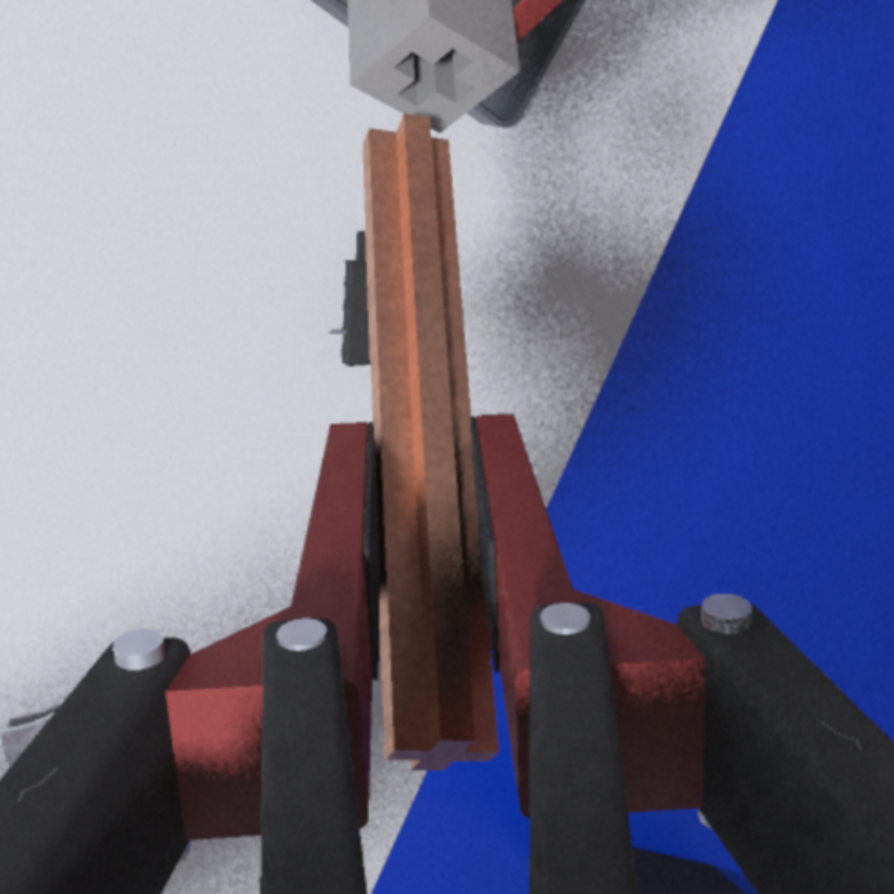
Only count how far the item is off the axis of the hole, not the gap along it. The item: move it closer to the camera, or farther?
Closer
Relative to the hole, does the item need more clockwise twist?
Yes.
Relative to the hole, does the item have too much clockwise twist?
No.
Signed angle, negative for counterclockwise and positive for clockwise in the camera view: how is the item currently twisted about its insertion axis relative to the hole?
-25.3°
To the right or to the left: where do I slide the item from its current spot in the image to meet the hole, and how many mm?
To the right, 5.2 mm
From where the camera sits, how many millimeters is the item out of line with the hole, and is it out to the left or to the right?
5.2 mm, to the left
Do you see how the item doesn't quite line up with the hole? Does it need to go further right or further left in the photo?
It needs to go further right.
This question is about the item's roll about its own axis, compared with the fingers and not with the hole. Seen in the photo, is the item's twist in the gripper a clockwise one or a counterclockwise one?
It's a clockwise twist.
